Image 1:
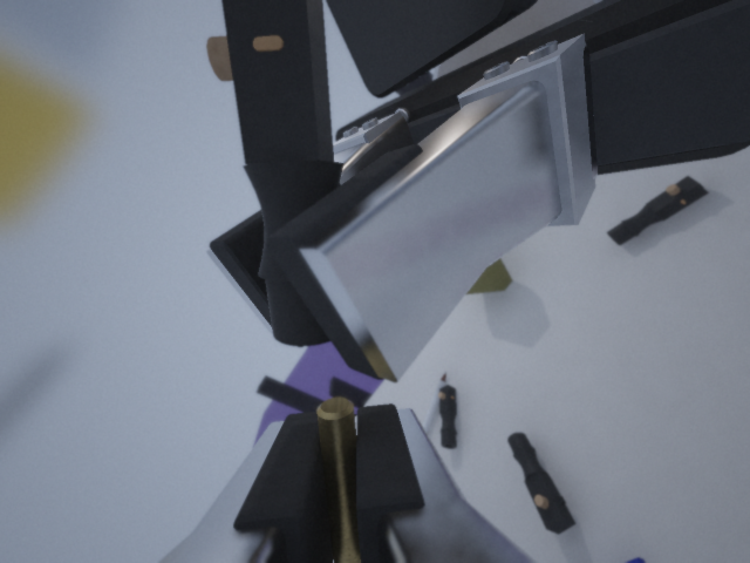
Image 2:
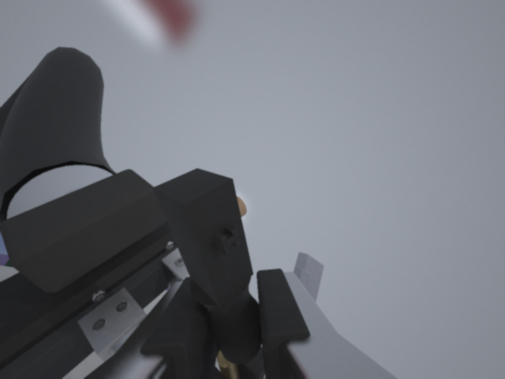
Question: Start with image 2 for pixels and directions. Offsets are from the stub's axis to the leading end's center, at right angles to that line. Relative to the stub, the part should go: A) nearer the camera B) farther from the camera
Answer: B
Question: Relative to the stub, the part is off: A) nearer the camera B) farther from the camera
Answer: A
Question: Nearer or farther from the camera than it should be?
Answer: nearer
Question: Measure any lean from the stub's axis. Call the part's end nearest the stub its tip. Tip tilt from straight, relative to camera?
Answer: 4° toward the camera.
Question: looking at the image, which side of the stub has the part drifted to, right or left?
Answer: right
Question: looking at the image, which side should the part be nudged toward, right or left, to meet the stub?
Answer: left
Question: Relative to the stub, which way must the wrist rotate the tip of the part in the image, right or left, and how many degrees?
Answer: Left, 5 degrees
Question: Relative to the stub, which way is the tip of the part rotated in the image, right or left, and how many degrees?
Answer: Right, 5 degrees
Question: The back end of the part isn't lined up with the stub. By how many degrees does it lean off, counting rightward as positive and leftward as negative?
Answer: -5°
